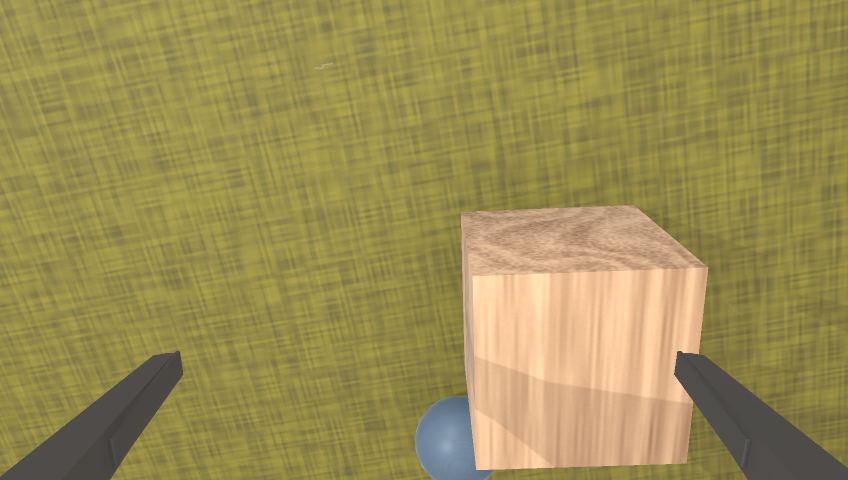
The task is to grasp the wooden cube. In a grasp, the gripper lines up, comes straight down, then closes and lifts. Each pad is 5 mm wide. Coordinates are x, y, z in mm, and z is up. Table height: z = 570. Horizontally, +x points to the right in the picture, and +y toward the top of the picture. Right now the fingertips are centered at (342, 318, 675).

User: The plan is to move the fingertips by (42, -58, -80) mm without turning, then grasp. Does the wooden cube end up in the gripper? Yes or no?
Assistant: Yes

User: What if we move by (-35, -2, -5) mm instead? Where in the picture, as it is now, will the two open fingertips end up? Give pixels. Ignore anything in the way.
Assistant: (17, 357) and (487, 357)
